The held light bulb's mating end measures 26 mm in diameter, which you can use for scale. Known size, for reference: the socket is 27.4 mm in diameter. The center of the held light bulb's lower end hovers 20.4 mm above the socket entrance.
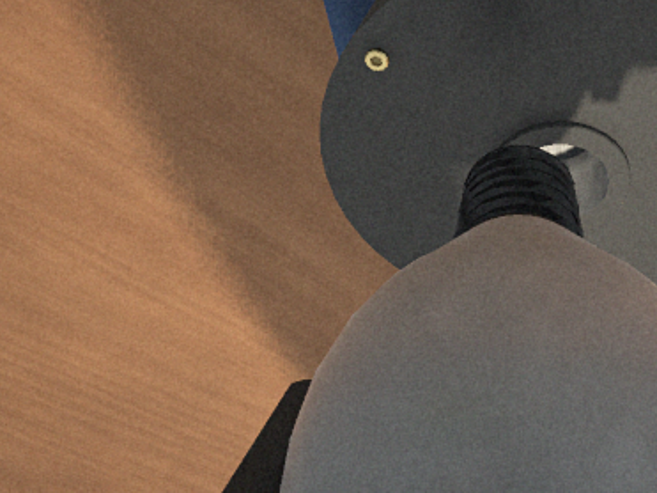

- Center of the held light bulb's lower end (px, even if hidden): [518, 191]
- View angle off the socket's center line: 42°
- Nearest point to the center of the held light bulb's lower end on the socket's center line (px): [563, 241]
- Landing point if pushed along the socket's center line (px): [520, 136]

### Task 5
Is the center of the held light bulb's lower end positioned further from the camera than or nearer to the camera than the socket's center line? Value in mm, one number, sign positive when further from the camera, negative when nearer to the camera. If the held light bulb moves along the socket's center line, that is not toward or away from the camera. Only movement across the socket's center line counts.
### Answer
-16.5

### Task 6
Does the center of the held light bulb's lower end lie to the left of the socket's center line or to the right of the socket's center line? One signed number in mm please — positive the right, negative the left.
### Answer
-10.1

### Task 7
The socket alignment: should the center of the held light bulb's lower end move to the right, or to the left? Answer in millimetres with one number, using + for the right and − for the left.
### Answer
+10.1

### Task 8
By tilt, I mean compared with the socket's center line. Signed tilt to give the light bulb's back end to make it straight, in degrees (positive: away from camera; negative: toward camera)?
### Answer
+9°

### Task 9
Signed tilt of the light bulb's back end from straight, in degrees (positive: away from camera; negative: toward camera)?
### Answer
-9°
